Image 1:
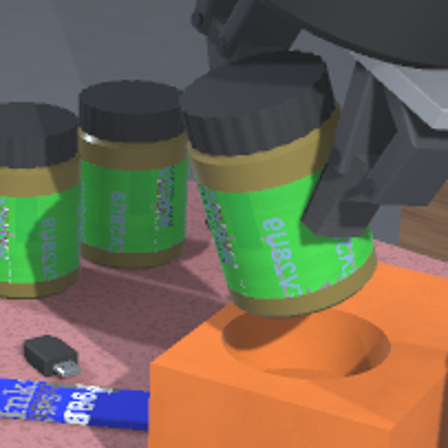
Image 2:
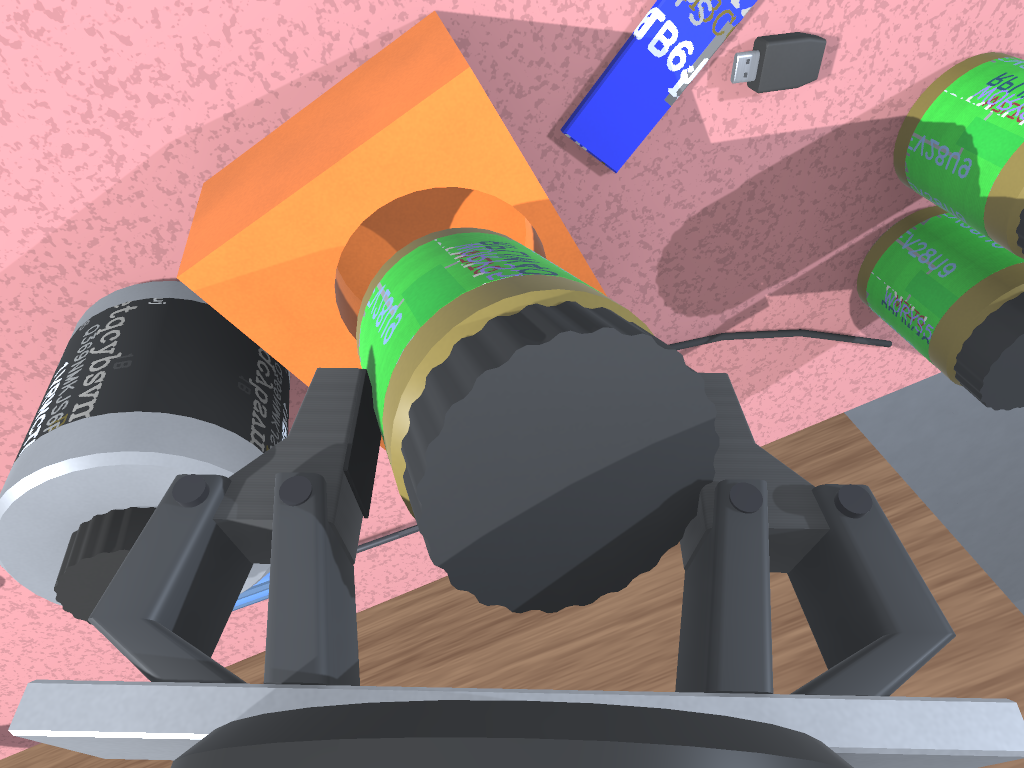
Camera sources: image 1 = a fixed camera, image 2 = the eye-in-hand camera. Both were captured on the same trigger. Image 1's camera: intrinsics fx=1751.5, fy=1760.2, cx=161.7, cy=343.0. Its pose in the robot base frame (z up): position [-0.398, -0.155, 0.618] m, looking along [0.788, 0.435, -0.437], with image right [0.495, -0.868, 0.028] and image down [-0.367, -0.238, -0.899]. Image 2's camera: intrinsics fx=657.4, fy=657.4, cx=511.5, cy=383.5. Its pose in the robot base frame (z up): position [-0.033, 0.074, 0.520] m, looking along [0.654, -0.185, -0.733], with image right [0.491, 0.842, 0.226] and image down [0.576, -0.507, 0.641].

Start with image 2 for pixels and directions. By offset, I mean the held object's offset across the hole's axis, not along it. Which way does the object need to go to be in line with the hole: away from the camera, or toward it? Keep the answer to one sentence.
It needs to go away from the camera.

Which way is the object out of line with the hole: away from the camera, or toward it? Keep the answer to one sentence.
It is out of line toward the camera.

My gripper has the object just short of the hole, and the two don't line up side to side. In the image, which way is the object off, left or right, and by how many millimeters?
Right, 0.9 mm

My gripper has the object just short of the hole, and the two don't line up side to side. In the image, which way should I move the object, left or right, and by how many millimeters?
Left, 0.9 mm

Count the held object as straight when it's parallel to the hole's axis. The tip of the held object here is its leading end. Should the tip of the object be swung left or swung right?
It should be swung right.

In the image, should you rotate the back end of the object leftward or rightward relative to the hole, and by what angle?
Leftward, 8°

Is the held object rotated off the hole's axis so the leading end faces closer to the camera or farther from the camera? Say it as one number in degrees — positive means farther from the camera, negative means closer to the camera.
16

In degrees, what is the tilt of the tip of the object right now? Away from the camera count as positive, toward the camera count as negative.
+16°
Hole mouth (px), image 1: (305,340)
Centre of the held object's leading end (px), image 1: (304,281)
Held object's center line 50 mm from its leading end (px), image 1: (265,133)
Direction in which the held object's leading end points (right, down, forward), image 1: [0.27, 0.84, 0.48]
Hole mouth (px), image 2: (444,288)
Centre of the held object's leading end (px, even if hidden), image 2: (461,330)
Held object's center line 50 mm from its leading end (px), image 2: (537,429)
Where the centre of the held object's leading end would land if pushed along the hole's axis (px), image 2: (447,283)
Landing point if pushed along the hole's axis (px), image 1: (300,340)

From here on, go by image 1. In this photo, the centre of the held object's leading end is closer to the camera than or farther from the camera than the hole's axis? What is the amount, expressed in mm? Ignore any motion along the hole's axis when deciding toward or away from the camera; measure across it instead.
Closer, 0.3 mm

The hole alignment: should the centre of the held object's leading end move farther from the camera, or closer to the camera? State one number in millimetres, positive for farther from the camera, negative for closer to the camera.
0.3

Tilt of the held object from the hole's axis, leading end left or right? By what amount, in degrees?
Right, 17°

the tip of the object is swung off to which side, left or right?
right
